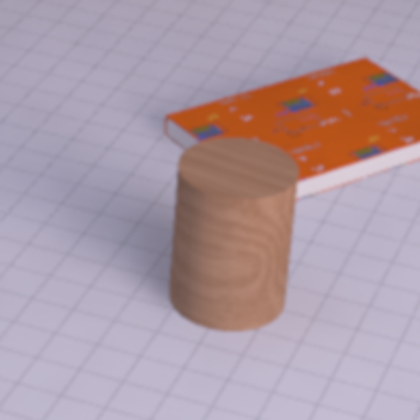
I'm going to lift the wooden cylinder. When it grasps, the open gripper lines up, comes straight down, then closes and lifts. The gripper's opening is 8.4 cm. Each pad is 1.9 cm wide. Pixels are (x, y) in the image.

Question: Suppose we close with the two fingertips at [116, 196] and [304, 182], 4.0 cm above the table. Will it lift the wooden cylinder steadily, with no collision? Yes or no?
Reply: No
